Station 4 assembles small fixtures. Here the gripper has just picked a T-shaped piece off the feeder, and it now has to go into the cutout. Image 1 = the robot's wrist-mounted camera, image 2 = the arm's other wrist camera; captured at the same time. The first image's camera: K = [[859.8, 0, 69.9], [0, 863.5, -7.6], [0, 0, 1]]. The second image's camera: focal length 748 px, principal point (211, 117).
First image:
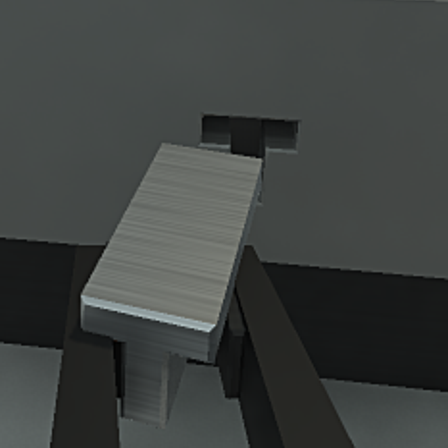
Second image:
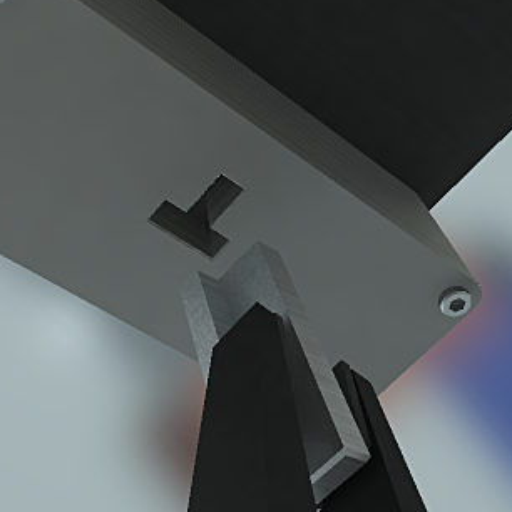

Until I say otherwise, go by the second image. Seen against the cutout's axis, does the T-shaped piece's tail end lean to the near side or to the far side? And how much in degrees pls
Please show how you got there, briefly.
Tip at (238, 272)
30 mm back along its center line: (296, 427)
If it were straight, that would be at (270, 411)
The difference has a component of 24.1 px to the far side
At about 5.36 px/mm, that's 24.1 / 5.36 = 4.5 mm
Its tail end leans asin(4.5 / 30) = 9° that way, so its tip points to the near side
Answer: far side, 9 degrees

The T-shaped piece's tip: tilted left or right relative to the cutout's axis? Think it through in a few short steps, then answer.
Tip at (238, 272)
30 mm back along its center line: (296, 427)
If it were straight, that would be at (270, 411)
The difference has a component of 22.6 px right
At about 7.48 px/mm, that's 22.6 / 7.48 = 3.0 mm
Its tail end leans asin(3.0 / 30) = 6° that way, so its tip points left
Answer: left

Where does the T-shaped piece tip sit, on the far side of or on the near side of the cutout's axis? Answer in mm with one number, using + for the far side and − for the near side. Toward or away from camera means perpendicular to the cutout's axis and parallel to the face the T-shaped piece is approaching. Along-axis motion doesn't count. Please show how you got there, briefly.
The second image: tip at (238, 272), cutout at (206, 212)
The first image: tip at (209, 193), cutout at (247, 161)
Let g be the gap along the axis, d the offset away from the second image's camera, and s the offset to the right in the second image
s ≈ 3.2 mm
In the second image it looks 10.9 mm out along the axis: 0.55 g + 0.84 d - 0.02 s = 10.9
In the first image it looks 4.5 mm out along the axis: 0.48 g - 0.66 d + 0.58 s = 4.5
Solving: g = 12.3 mm, d = 5.0 mm
Answer: 5.0

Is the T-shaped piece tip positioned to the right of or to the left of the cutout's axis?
right
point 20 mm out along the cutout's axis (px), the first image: (253, 232)
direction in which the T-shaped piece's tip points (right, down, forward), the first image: [0.33, -0.27, 0.90]
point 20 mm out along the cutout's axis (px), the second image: (219, 281)
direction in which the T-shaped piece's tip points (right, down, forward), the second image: [-0.23, -0.53, 0.82]
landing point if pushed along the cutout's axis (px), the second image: (229, 231)
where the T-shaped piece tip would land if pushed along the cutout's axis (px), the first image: (209, 153)

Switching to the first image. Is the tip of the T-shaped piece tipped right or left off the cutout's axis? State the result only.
right

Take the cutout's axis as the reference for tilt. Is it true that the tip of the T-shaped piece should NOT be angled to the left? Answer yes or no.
no

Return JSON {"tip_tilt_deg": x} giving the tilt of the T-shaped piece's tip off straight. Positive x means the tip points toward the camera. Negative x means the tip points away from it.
{"tip_tilt_deg": -2}

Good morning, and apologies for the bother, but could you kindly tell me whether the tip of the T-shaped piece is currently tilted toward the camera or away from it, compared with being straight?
Away
